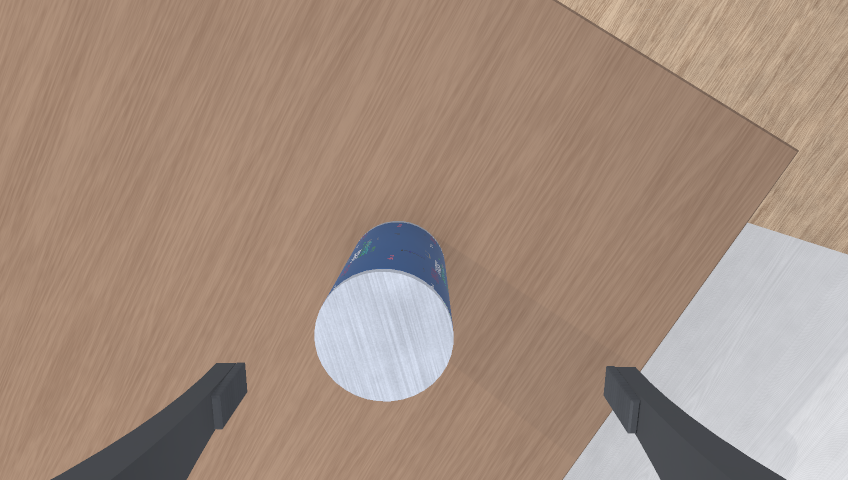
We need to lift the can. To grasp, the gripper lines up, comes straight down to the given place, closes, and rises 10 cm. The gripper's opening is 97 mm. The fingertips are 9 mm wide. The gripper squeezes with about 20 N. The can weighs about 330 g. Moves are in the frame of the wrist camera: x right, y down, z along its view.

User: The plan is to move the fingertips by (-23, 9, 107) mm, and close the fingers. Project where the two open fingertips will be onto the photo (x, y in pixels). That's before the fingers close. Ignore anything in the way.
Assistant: (277, 336) and (478, 338)

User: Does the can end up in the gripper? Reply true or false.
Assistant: true

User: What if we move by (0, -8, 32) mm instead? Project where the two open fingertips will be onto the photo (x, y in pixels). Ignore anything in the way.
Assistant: (279, 327) and (570, 330)

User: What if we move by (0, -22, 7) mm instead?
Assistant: (255, 294) and (595, 297)

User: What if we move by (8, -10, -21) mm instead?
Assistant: (250, 359) and (673, 363)

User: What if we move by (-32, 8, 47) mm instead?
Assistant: (203, 363) and (470, 366)

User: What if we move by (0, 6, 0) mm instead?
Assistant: (246, 400) and (604, 404)

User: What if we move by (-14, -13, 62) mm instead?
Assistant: (266, 301) and (512, 303)
